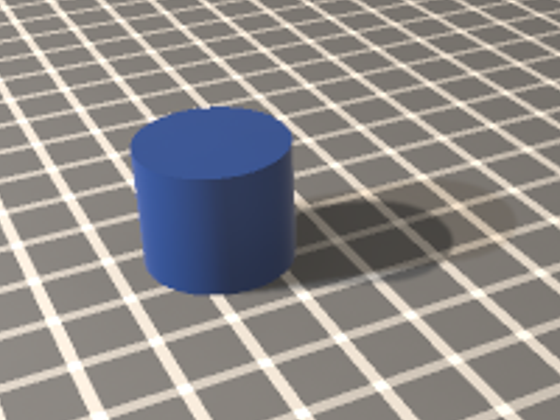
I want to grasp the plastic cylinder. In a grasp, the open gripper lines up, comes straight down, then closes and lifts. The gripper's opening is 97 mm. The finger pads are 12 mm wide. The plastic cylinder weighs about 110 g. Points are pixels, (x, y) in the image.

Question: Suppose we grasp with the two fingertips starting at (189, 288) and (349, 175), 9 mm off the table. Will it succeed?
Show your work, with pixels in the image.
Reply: Way in: clear.
The fingers overlap it by 37 mm from their tips.
Width at the pads: 52 mm
Once gripped, the pads press on it about 10° from head-on.
Weight: about 110 g
Center of mass: (216, 198), 16 mm horizontally from the middle of where it's gripped
The pads can hold that.
Answer: Yes
